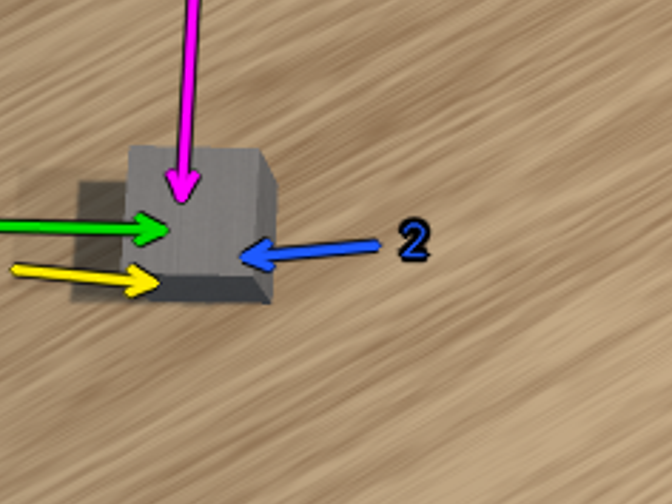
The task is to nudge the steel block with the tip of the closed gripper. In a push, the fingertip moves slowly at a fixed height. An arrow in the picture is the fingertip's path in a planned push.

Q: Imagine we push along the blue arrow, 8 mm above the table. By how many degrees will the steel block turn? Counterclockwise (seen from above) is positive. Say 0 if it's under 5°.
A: -15
